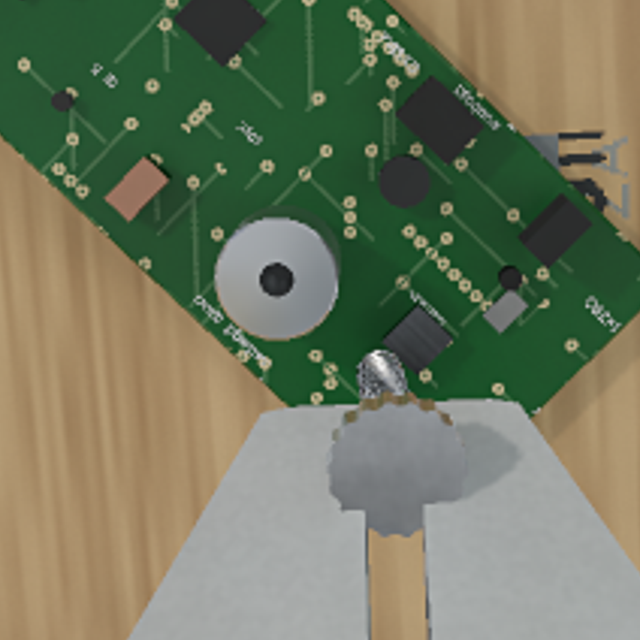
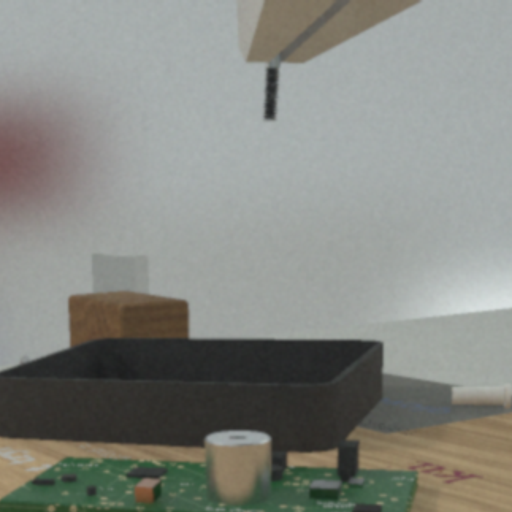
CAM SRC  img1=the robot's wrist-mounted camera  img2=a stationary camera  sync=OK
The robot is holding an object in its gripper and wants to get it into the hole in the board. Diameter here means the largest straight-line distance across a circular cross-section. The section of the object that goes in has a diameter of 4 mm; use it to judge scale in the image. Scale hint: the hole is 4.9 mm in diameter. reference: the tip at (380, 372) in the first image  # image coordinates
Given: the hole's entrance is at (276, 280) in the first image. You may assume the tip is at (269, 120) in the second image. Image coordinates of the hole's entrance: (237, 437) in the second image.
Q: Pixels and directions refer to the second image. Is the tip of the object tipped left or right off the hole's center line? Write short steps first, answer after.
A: Tip at (269, 120)
10 mm back along its center line: (271, 80)
If it were straight, that would be at (269, 80)
The difference has a component of 2.2 px right
At about 3.9 px/mm, that's 2.2 / 3.9 = 0.6 mm
Its tail end leans asin(0.6 / 10) = 3° that way, so its tip points left
Answer: left

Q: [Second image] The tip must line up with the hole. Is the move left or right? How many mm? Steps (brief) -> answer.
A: Tip at (269, 120), hole at (237, 437)
Gap along the axis ≈ 82.2 mm
Pushed straight in, it lands at (270, 427)
Its miss has a component of 32.4 px right
Scale that way ≈ 3.68 px/mm
Offset = 32.4 / 3.68 = 8.8 mm
Answer: left, 8.8 mm

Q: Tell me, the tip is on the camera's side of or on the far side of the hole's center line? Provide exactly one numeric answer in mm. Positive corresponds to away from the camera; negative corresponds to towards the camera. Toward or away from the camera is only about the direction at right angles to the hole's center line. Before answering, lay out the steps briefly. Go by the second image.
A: Tip at (269, 120), hole at (237, 437)
Gap along the axis ≈ 82.2 mm
Pushed straight in, it lands at (270, 427)
Its miss has a component of 9.6 px away from the camera
Scale that way ≈ 0.75 px/mm
Offset = 9.6 / 0.75 = 12.8 mm
Answer: 12.8
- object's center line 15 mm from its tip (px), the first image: (389, 425)
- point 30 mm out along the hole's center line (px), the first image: (260, 321)
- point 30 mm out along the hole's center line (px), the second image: (236, 326)
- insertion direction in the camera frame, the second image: [0.04, 0.97, 0.24]
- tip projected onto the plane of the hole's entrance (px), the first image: (377, 237)
